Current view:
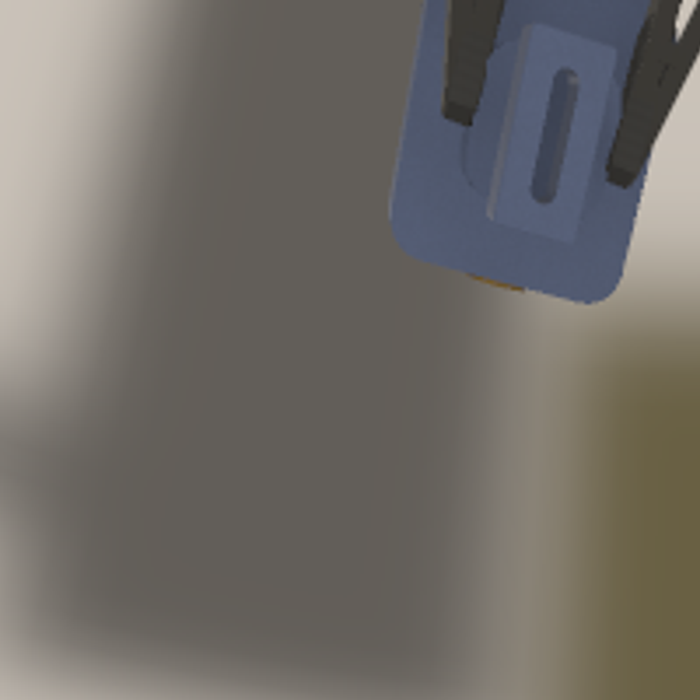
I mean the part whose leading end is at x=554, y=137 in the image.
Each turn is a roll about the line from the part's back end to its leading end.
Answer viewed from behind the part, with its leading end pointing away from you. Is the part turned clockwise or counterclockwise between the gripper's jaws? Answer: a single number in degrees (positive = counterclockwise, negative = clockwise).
-4.7
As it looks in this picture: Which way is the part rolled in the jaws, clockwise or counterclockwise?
counterclockwise
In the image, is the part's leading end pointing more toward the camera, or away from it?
toward
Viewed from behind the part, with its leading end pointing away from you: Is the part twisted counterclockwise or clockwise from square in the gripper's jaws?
clockwise
